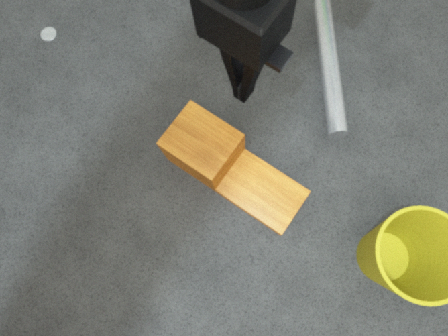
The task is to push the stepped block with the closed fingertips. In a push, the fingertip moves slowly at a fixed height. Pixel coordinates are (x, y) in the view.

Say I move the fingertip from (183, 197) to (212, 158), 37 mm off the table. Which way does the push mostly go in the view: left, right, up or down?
up

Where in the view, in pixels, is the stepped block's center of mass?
(217, 158)

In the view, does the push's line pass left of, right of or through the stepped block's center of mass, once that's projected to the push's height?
Through it

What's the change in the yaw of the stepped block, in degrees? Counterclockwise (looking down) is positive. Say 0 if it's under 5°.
0
